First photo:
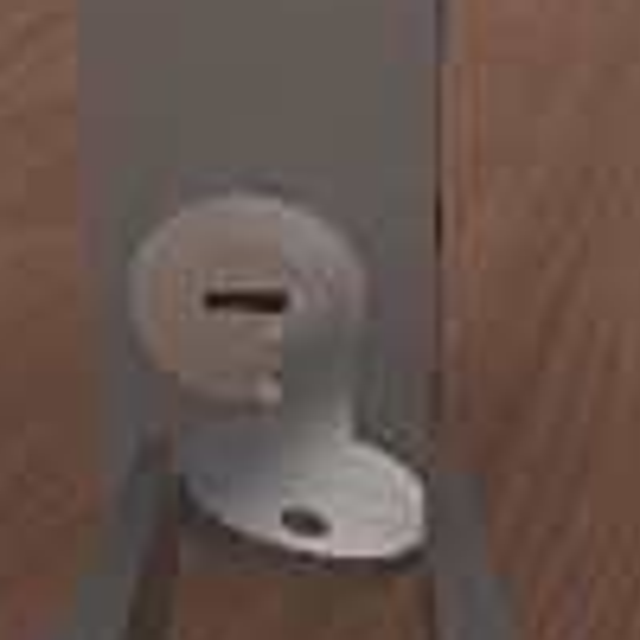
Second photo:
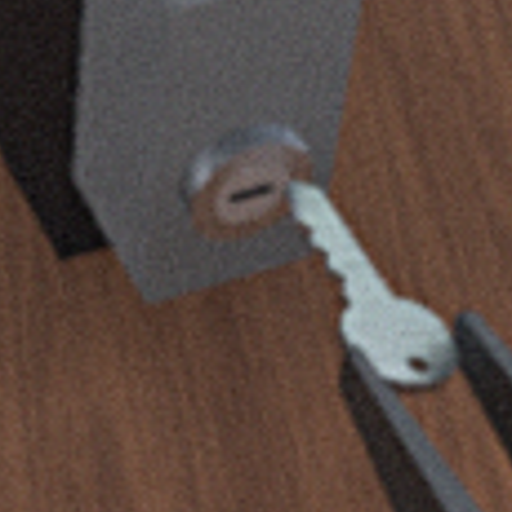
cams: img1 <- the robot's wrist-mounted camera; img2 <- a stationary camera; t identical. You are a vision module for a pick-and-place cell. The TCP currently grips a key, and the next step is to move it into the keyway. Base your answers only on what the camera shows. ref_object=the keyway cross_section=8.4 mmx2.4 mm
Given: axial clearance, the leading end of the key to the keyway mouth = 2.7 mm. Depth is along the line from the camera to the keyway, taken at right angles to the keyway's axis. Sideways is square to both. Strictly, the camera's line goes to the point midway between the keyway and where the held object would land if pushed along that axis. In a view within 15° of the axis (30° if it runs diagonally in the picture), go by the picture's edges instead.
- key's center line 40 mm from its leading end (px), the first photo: (301,502)
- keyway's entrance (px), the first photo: (246,301)
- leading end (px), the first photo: (306,296)
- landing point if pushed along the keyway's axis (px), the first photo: (307,284)
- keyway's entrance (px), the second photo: (251,192)

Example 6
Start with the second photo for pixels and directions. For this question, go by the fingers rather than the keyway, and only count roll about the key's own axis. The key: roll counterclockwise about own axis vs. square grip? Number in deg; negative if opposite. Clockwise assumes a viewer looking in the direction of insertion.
-14.8
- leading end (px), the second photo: (290,186)

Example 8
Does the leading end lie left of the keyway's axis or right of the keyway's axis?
right

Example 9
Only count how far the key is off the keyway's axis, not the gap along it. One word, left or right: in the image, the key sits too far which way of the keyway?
right
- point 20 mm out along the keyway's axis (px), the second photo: (301,272)
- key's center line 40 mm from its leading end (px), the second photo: (398,347)
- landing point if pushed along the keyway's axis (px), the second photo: (284,175)

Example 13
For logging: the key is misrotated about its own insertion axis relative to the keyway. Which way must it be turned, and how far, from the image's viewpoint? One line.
counterclockwise 14.8 degrees

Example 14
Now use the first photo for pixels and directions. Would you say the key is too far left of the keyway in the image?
No

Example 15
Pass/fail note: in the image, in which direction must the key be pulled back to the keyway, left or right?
Left
